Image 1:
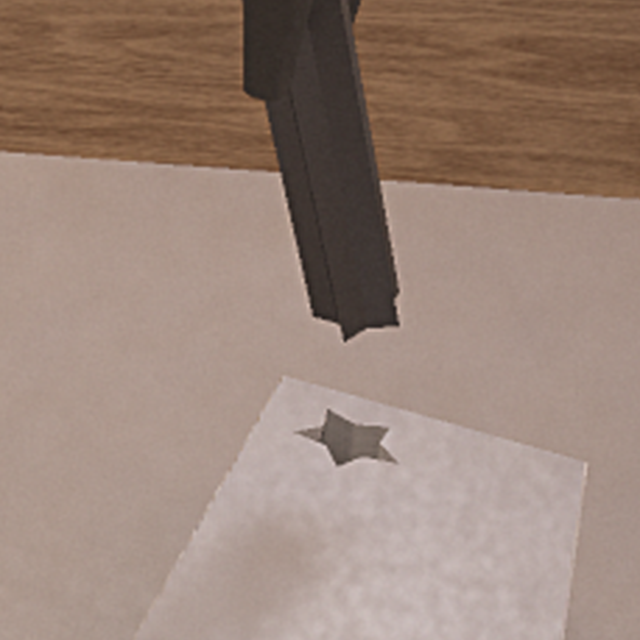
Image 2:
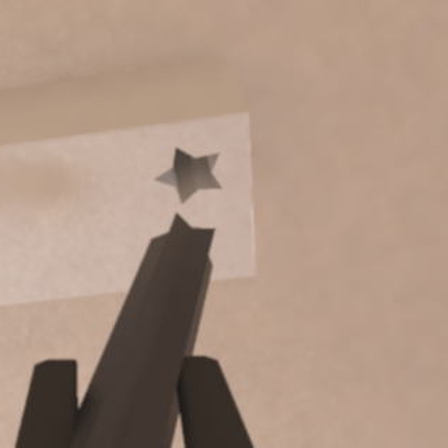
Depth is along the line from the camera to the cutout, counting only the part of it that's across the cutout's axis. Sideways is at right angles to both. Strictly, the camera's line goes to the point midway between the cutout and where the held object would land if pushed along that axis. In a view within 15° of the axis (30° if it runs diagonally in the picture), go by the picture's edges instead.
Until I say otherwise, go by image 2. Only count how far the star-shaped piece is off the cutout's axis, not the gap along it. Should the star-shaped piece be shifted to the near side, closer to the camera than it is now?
No
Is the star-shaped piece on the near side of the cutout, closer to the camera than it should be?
Yes
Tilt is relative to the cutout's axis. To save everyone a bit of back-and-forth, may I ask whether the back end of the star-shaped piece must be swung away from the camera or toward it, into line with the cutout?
Away
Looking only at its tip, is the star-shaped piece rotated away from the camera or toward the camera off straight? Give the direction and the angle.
Away from the camera, 17°
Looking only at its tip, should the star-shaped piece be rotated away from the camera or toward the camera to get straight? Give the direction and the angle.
Toward the camera, 17°
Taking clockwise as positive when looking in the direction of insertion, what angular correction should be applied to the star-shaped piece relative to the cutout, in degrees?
-7°
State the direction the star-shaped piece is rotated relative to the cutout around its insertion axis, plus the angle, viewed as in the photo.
clockwise, 7°
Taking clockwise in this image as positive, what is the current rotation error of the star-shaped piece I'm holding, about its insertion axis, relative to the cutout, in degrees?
+7°
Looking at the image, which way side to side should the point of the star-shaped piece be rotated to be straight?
Left
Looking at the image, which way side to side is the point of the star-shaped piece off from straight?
Right
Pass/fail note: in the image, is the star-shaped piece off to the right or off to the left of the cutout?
Off to the left
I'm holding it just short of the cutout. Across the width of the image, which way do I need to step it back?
To the right.
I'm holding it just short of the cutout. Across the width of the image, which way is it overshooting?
To the left.
